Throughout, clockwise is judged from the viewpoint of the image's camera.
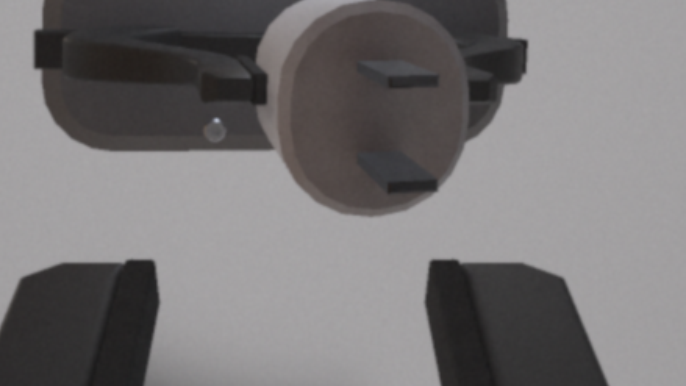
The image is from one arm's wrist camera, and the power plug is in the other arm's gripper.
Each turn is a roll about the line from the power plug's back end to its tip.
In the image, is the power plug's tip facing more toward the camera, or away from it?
Toward
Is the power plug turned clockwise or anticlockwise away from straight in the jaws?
Anticlockwise
